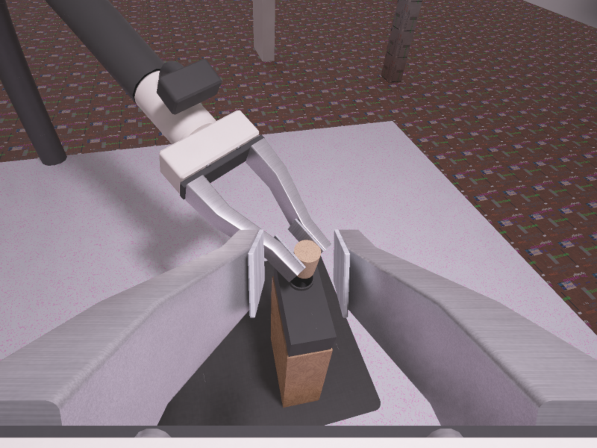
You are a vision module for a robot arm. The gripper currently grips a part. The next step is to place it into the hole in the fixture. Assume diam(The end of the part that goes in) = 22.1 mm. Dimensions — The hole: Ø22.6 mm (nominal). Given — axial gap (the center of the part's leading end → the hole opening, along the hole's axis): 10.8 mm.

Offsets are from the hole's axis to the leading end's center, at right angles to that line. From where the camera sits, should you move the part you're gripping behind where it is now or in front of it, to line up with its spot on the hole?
In front
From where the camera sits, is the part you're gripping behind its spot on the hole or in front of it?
Behind
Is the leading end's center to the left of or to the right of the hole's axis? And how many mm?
1.1 mm right
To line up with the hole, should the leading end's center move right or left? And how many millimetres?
1.1 mm left
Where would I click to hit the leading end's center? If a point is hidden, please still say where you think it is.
(303, 269)
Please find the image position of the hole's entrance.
(301, 276)
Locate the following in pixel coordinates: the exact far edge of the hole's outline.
(303, 266)
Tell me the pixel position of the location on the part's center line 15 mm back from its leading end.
(305, 260)
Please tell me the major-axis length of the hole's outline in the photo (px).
24
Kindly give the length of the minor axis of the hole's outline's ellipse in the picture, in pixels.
21
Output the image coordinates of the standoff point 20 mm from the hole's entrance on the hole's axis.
(303, 265)
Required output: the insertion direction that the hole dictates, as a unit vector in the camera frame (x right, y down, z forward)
[-0.09, 0.61, 0.79]
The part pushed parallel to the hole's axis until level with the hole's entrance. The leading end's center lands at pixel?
(302, 275)
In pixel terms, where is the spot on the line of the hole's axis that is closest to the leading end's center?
(302, 271)
